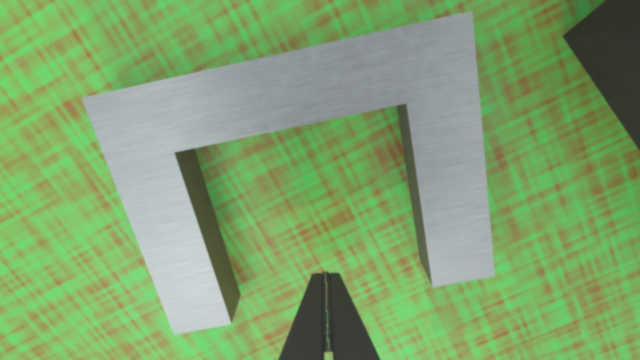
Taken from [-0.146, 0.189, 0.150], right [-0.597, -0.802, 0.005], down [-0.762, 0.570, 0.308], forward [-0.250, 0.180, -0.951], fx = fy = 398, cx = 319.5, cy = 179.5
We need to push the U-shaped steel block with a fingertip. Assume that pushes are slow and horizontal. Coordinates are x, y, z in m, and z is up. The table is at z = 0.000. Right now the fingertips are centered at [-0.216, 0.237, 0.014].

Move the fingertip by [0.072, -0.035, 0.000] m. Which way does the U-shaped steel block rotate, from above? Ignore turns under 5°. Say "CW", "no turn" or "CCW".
no turn

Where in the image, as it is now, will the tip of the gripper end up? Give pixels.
[281, 70]

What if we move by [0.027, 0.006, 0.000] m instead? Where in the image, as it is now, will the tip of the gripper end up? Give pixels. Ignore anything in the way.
[270, 237]

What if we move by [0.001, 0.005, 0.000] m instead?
[314, 285]

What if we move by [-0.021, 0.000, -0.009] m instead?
[355, 303]
